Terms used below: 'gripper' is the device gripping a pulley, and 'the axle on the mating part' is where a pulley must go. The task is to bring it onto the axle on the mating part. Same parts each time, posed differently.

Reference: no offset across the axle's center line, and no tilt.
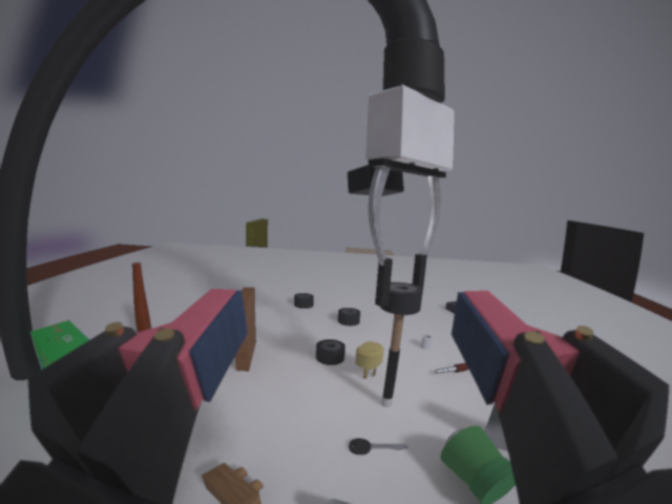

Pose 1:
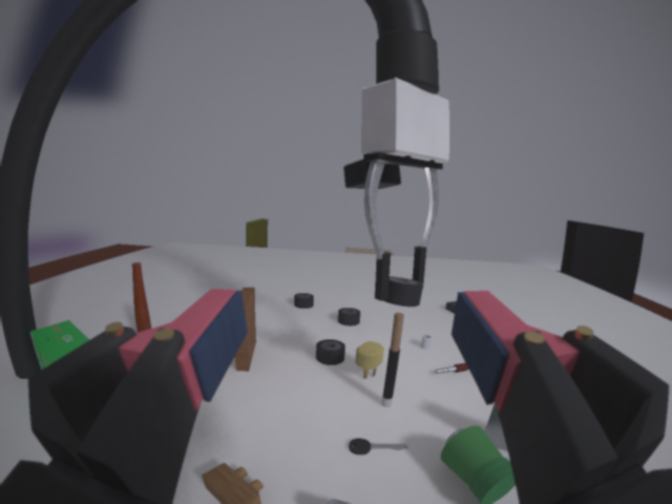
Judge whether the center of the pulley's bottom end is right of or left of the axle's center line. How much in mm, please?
left, 1.4 mm
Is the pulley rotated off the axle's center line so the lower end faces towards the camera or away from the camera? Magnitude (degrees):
towards, 6°
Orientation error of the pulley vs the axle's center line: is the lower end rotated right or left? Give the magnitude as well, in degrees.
left, 4°
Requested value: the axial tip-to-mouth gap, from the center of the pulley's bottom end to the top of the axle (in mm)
12.6 mm

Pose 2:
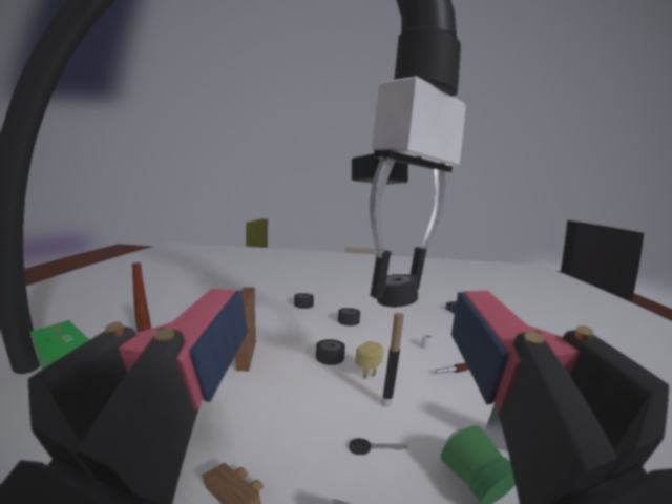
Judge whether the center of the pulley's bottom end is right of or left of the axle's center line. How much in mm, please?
left, 3.0 mm
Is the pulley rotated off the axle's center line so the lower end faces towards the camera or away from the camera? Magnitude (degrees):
away, 3°
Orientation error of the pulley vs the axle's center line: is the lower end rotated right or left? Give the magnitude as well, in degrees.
right, 9°
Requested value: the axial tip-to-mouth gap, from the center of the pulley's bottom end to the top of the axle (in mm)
13.3 mm

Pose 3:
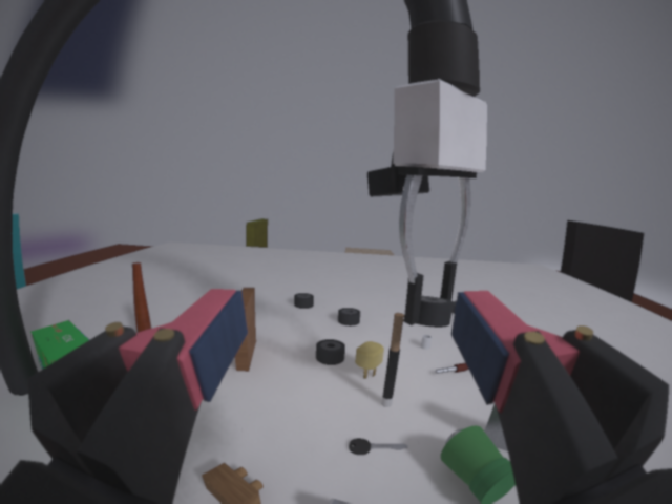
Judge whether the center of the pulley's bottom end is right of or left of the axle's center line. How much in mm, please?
right, 27.4 mm
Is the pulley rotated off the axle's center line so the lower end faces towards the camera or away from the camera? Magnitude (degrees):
towards, 9°
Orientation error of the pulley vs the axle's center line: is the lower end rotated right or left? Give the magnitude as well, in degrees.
left, 1°
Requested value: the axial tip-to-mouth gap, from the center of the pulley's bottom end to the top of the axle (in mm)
3.1 mm

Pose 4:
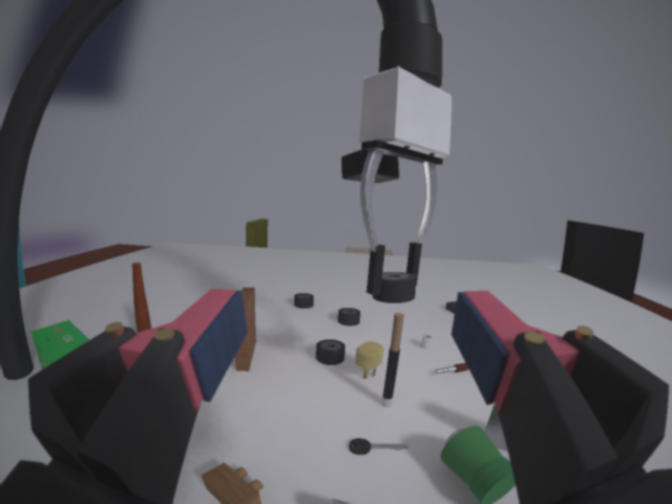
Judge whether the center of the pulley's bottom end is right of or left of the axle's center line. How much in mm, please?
left, 6.7 mm
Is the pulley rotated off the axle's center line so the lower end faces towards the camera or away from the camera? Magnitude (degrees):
towards, 2°
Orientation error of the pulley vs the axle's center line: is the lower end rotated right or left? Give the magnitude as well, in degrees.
right, 5°
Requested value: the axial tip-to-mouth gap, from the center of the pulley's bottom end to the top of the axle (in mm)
18.6 mm

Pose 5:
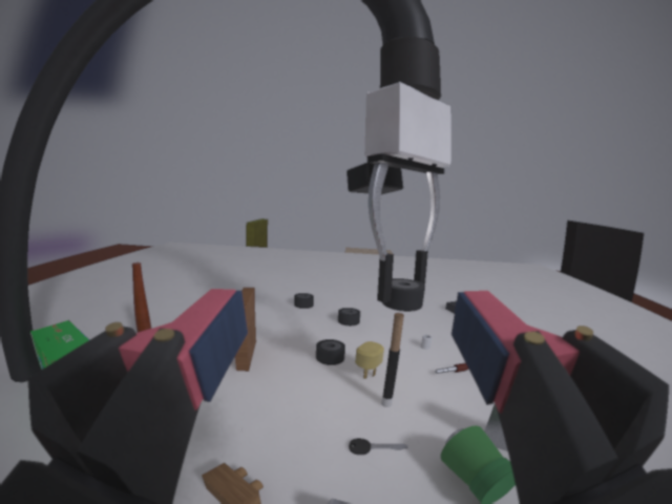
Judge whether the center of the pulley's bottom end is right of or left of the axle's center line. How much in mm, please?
right, 1.5 mm
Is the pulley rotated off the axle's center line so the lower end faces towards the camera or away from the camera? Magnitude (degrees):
away, 1°
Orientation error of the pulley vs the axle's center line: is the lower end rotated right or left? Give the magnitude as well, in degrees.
left, 1°
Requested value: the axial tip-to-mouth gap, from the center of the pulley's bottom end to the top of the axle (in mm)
10.1 mm

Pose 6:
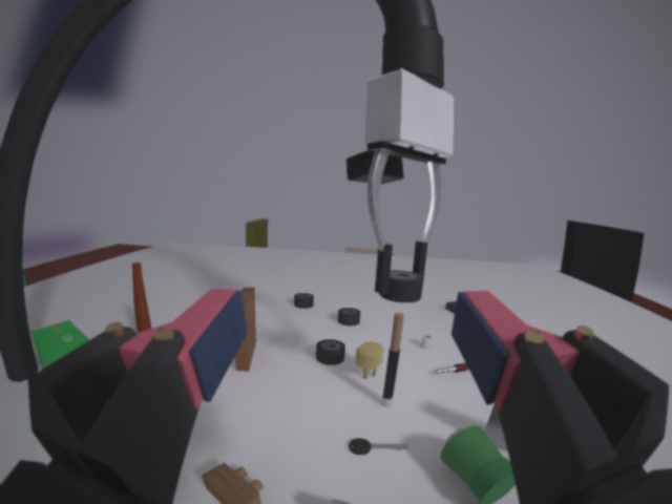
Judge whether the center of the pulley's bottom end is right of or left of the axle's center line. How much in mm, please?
left, 0.9 mm
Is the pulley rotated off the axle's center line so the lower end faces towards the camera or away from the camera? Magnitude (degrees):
0°
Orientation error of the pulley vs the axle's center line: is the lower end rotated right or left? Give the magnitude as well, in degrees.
0°
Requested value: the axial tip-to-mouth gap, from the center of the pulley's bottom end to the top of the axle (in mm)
19.2 mm

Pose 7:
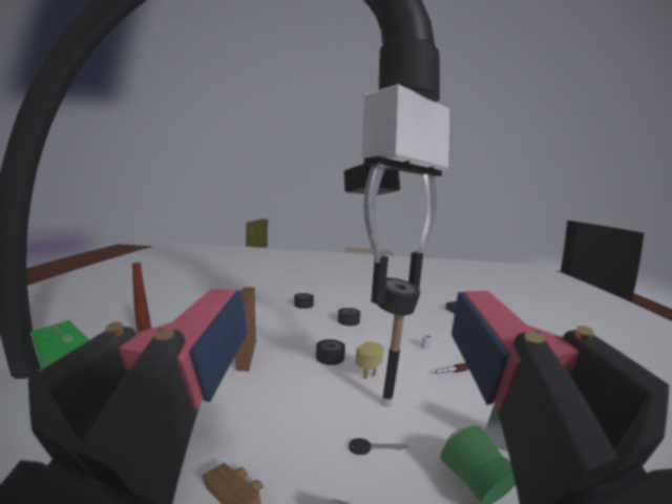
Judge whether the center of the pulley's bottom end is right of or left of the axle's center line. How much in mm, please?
left, 5.2 mm
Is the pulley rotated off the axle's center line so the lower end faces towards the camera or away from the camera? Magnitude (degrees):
away, 7°
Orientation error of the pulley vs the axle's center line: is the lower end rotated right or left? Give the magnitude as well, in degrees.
left, 10°
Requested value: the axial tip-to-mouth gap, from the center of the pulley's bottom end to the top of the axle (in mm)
7.7 mm
